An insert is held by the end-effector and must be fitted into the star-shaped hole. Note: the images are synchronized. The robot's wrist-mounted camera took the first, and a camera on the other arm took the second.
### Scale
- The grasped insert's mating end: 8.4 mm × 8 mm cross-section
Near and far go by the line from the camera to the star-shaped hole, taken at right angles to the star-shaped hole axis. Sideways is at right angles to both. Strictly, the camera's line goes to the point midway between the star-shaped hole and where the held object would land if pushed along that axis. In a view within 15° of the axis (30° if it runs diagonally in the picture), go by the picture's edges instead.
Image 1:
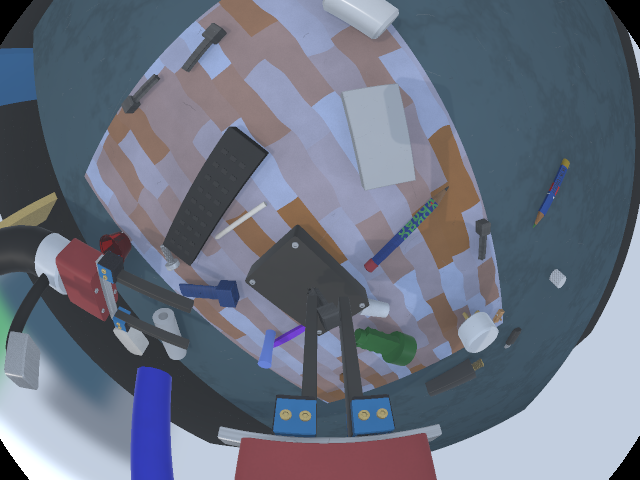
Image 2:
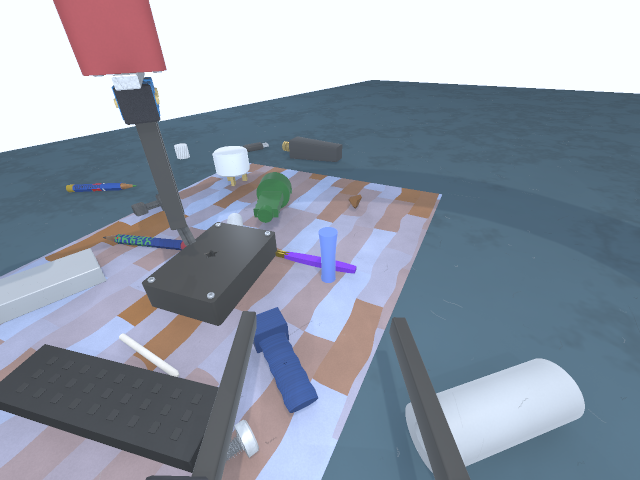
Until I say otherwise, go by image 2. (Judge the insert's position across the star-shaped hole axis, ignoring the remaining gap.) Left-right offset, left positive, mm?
12.2 mm
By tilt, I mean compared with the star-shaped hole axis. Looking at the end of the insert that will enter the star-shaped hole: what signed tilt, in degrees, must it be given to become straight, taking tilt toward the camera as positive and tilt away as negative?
-18°
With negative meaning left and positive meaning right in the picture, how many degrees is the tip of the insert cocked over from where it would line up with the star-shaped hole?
11°
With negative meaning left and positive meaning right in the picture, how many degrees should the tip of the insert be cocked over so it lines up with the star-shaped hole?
-11°
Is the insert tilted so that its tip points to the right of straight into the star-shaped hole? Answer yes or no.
yes
